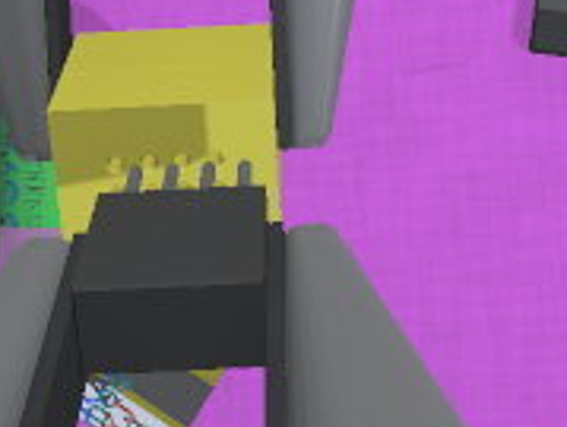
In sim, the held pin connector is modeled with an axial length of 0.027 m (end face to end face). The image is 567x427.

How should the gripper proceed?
Swing the held pin connector's rear end 2° away from the viewer, pivoting on its leading end. Move the held pin connector 2.7 mm to the left and 5.4 mm away from the viewer. Then slide it straight in.
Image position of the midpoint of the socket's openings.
(166, 177)
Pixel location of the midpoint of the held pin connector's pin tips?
(192, 185)
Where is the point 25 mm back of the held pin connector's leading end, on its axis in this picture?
(172, 318)
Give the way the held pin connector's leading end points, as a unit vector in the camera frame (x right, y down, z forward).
[-0.01, -0.34, 0.94]
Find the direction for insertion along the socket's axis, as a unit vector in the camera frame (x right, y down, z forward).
[-0.01, -0.37, 0.93]
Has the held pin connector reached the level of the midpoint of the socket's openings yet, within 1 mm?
no
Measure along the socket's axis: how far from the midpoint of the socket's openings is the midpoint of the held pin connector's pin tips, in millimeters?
11.6 mm
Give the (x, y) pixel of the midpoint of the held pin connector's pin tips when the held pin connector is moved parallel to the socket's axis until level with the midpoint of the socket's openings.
(198, 134)
